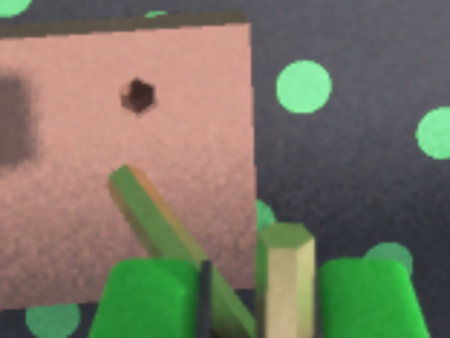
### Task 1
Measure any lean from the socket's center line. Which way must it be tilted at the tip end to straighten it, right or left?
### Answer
right
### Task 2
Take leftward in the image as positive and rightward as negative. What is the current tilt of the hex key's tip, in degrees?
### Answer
17°
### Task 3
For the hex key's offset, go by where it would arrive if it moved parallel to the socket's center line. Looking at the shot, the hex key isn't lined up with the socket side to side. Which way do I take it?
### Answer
Right
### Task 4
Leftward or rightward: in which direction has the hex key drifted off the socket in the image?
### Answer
Leftward
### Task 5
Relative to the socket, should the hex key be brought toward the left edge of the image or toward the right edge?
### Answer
It should be brought toward the right edge.
